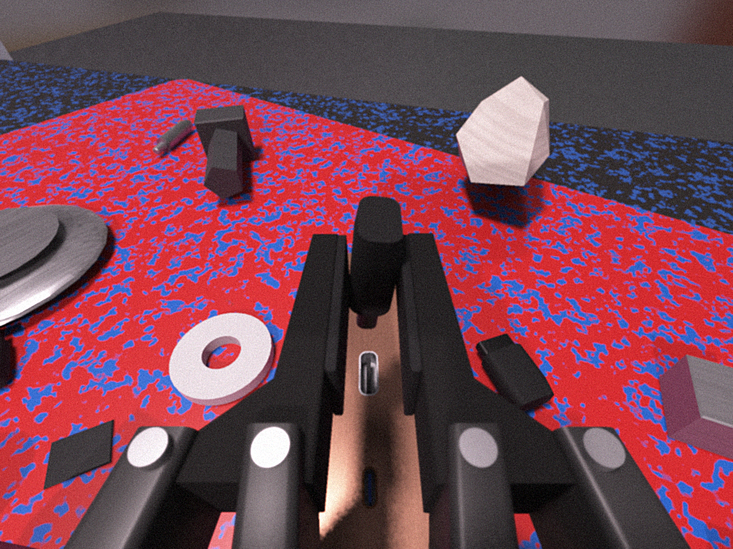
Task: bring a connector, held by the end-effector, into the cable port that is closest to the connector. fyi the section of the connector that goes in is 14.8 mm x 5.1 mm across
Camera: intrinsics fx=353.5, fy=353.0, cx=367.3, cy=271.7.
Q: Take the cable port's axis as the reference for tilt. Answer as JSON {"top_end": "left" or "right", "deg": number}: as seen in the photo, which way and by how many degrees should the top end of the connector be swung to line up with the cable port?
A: {"top_end": "left", "deg": 6}
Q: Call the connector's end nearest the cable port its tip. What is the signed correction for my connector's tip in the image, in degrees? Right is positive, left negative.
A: 6°
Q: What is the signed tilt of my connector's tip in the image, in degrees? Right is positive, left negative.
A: -6°
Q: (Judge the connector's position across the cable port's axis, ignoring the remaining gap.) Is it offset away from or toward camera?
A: Toward
